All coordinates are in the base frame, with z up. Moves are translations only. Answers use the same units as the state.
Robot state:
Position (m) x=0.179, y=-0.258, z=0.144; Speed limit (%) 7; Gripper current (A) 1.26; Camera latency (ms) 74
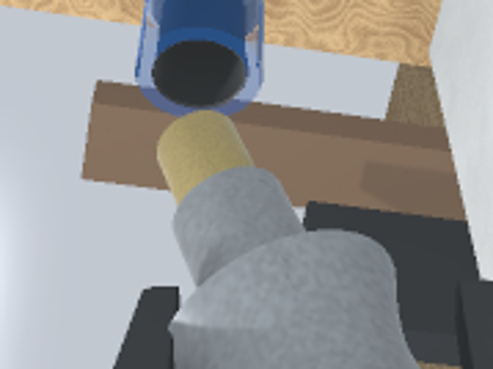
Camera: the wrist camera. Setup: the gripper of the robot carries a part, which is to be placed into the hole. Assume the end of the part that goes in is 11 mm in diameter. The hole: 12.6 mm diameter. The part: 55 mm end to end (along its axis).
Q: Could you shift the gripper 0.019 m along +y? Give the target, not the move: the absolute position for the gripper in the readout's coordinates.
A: x=0.179, y=-0.239, z=0.144
